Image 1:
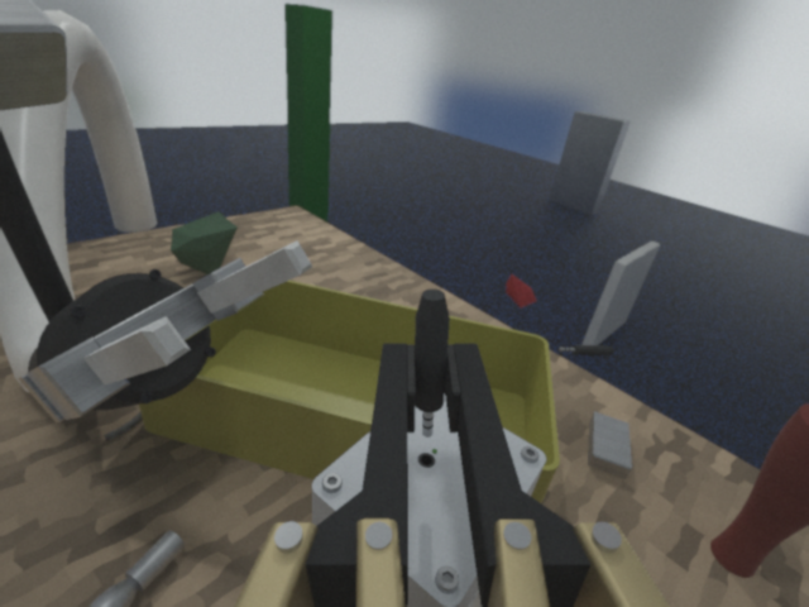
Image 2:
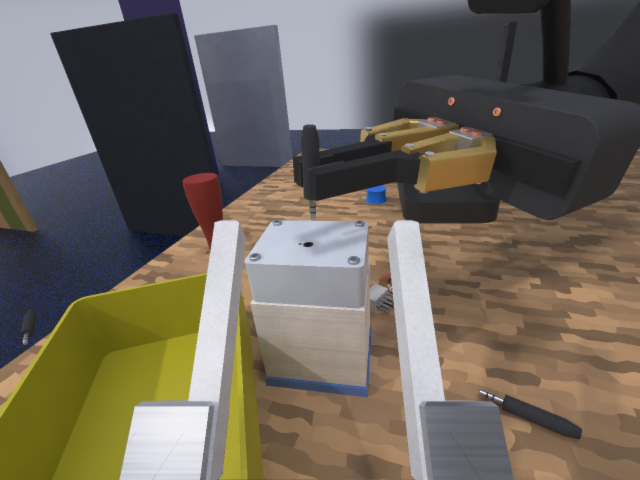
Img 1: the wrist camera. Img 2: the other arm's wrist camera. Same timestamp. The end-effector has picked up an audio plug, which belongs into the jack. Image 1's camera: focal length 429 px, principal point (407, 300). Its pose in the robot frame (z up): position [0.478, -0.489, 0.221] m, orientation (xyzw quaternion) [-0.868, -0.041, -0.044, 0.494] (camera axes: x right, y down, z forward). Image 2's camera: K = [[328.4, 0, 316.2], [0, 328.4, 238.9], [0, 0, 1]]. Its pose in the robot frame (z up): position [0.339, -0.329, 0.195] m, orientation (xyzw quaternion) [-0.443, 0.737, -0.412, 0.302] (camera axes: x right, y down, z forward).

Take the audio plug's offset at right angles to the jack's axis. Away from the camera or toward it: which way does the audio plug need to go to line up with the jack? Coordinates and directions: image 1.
away

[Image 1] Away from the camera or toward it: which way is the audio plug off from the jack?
toward

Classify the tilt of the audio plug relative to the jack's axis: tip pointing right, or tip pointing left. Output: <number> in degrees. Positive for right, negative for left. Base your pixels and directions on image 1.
+6

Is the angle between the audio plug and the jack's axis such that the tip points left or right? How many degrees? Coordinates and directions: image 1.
Right, 6°

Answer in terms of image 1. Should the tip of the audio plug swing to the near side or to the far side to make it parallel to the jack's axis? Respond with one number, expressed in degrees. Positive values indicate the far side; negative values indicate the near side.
-1

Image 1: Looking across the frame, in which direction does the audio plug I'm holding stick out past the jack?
To the left.

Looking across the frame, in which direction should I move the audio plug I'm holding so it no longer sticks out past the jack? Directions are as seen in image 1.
To the right.

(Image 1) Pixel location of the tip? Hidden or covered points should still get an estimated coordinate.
(427, 434)

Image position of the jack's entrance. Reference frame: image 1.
(426, 460)

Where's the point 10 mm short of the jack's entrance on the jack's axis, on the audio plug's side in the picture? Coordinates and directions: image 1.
(430, 440)

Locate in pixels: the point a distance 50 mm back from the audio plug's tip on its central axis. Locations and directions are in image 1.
(433, 298)

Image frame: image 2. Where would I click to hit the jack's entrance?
(308, 244)

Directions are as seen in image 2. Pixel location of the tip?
(313, 218)

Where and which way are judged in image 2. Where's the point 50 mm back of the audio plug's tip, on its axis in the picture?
(309, 128)

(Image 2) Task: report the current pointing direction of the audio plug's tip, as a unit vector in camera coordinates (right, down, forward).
[0.03, 0.83, 0.56]

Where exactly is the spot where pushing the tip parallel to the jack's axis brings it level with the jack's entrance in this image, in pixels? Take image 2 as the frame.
(315, 244)

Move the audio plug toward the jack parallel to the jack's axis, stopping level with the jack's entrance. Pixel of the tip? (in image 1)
(420, 468)
